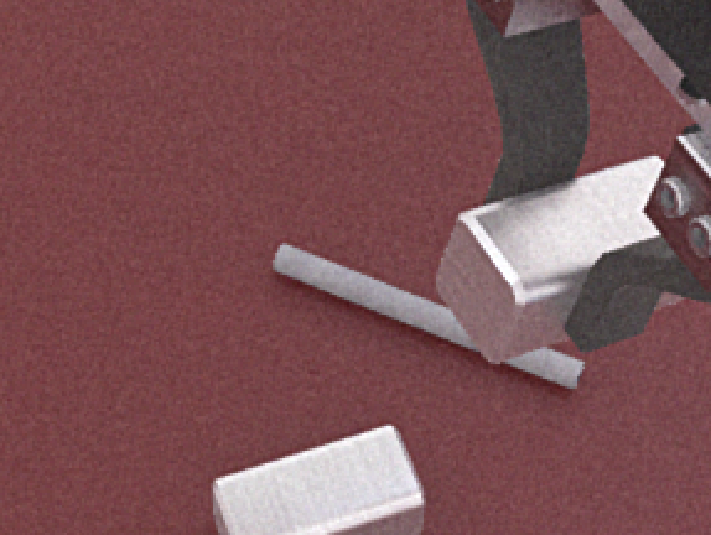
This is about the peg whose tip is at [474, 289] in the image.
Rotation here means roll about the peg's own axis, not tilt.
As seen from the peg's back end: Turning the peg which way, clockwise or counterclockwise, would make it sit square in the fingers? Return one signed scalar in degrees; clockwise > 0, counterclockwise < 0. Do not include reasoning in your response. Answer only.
-0.2
